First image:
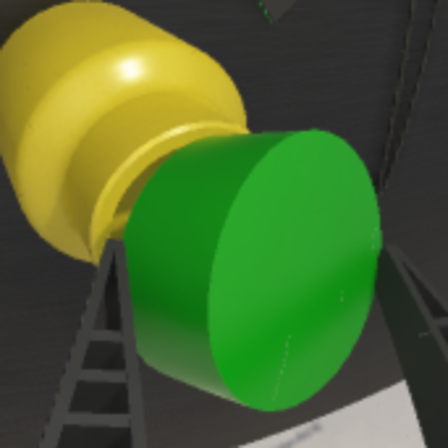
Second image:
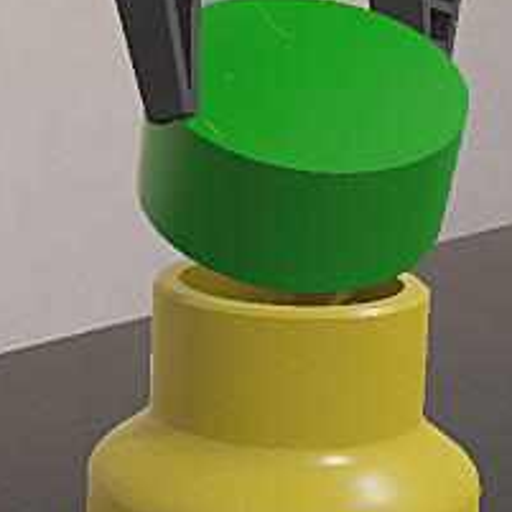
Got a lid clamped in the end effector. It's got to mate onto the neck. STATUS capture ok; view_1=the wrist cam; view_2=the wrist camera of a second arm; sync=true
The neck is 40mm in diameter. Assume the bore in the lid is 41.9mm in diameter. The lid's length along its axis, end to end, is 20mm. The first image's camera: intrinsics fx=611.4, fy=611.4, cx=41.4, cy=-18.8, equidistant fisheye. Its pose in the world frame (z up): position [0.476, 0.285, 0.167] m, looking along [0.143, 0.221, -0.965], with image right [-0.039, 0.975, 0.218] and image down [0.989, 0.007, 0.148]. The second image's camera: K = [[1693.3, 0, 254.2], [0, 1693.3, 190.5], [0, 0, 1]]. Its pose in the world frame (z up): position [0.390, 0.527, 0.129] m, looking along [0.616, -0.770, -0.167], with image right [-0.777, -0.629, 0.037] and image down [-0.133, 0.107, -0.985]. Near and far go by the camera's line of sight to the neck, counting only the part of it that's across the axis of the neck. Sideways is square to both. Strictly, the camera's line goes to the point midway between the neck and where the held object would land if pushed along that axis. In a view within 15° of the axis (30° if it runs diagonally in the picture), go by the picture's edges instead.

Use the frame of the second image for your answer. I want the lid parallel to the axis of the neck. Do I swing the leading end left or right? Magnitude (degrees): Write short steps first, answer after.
Leading end at x=290, y=194
20 mm back along its center line: x=309, y=78
If it were straight, that would be at x=295, y=56
The difference has a component of 14.4 px right
At about 7.15 px/mm, that's 14.4 / 7.15 = 2.0 mm
Its rear end leans asin(2.0 / 20) = 6° that way, so its leading end points left
=> Right, 6 deg
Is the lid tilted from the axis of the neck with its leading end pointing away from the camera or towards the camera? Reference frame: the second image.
Away
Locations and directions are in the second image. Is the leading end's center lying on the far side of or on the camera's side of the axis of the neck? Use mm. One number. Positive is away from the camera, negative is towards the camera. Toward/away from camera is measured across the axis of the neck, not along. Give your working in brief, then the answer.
The second image: leading end at x=290, y=194, neck at x=291, y=279
The first image: leading end at x=217, y=258, neck at x=191, y=219
Let g be the gap along the axis, d the offset away from the second image's camera, and s the offset to the right in the second image
s ≈ -0.7 mm
In the second image it looks 12.3 mm out along the axis: 0.98 g + 0.22 d = 12.3
In the first image it looks -1.2 mm across the axis (right is positive): -1.0 d + 0.07 s = -1.2
Solving: g = 12.3 mm, d = 1.2 mm
=> +1.2
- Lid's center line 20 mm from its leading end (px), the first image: x=308, y=273
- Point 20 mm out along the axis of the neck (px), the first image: x=241, y=275
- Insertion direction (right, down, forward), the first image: [-0.22, -0.15, 0.96]
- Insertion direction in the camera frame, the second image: [-0.04, 0.99, 0.17]
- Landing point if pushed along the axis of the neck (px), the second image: x=286, y=277
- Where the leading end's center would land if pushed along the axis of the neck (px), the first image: x=188, y=225
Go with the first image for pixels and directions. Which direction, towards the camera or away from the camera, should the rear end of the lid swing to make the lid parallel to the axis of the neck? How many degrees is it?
Away, 5 deg
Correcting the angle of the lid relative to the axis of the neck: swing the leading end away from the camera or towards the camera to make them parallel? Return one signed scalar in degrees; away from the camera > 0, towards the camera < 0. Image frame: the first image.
-5
